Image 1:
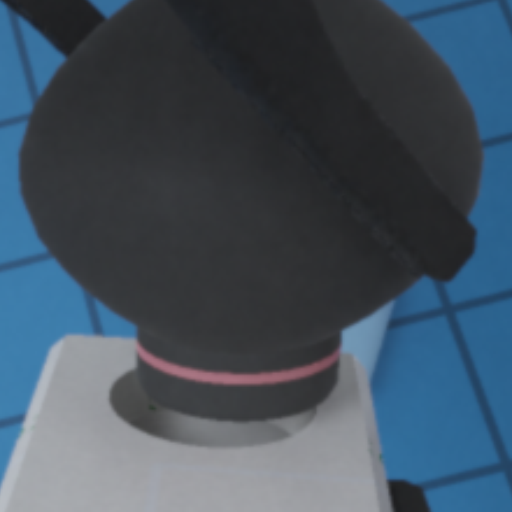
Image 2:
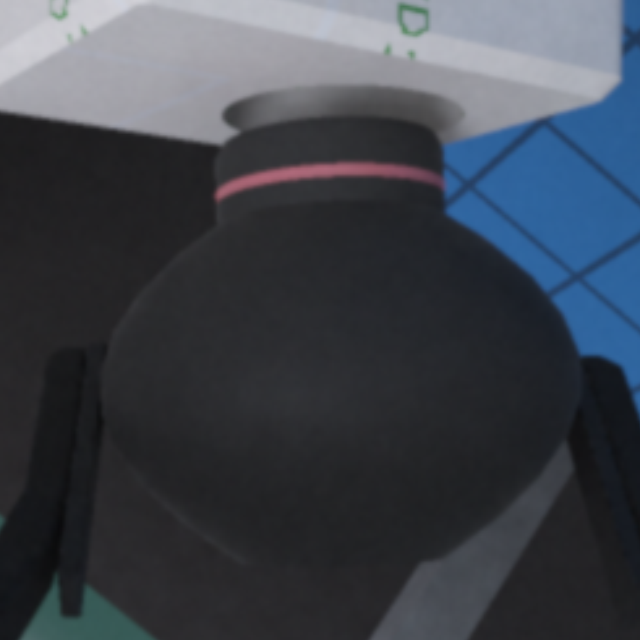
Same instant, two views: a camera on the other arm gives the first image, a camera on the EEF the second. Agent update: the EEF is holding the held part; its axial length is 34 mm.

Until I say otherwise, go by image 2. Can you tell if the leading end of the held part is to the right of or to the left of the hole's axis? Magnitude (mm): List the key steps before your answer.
Tip at (328, 145), hole at (342, 117)
Gap along the axis ≈ 1.9 mm
Pushed straight in, it lands at (328, 122)
Its miss has a component of 13.4 px left
Scale that way ≈ 12.27 px/mm
Offset = 13.4 / 12.27 = 1.1 mm
=> Left, 1.1 mm
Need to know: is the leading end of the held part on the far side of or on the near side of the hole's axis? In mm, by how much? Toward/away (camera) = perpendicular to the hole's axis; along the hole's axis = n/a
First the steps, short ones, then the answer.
Image 2: tip at (328, 145), hole at (342, 117)
Image 1: tip at (236, 381), hole at (212, 399)
Let g be the gap along the axis, d the offset away from image 2's camera, and s the offset to the right in image 2
s ≈ -1.1 mm
In image 2 it looks 2.3 mm out along the axis: 0.97 g + 0.24 d = 2.3
In image 1 it looks 2.1 mm across the axis (right is positive): 0.8 d - 0.6 s = 2.1
Solving: g = 1.9 mm, d = 1.8 mm
=> Far side, 1.8 mm
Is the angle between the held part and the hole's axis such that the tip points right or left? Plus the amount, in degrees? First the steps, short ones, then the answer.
Tip at (328, 145)
30 mm back along its center line: (340, 509)
If it were straight, that would be at (322, 509)
The difference has a component of 18.3 px right
At about 12.28 px/mm, that's 18.3 / 12.28 = 1.5 mm
Its back end leans asin(1.5 / 30) = 3° that way, so its tip points left
=> Left, 3°
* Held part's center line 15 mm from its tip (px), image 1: (242, 222)
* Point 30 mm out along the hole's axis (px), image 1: (239, 64)
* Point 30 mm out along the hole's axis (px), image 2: (336, 487)
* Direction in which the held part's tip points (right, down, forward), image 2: [-0.03, -1.00, 0.05]
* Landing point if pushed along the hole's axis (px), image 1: (234, 399)
